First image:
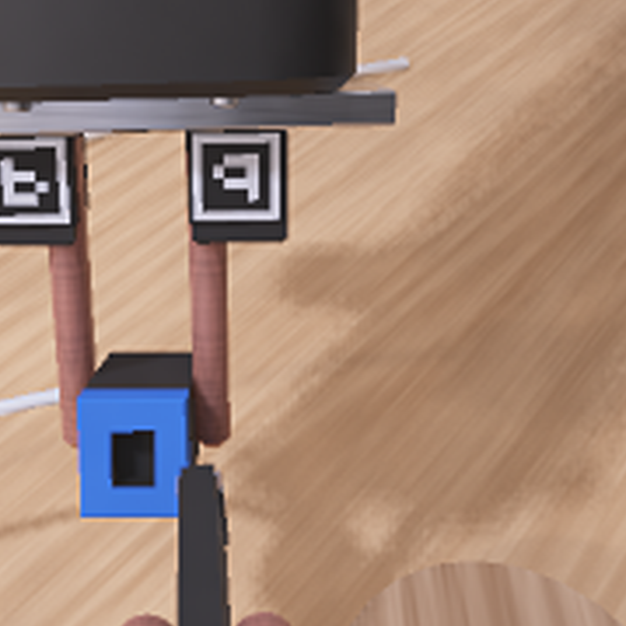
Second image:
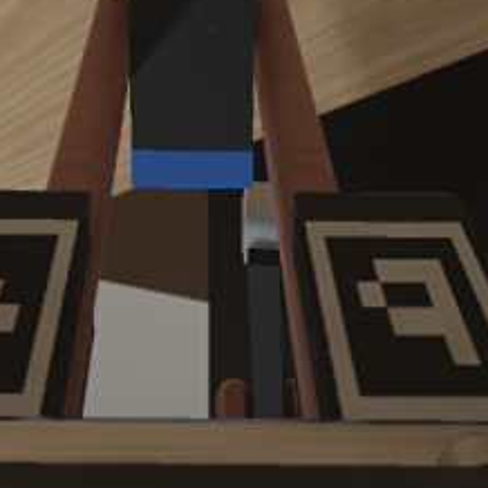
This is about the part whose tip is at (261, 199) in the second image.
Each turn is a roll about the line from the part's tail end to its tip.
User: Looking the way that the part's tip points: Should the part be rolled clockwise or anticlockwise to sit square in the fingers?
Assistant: Clockwise
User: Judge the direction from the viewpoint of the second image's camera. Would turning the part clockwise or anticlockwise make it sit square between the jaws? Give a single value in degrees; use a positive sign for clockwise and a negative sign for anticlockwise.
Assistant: -6
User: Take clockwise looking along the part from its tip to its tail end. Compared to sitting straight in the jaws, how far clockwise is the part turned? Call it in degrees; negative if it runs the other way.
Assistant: 6
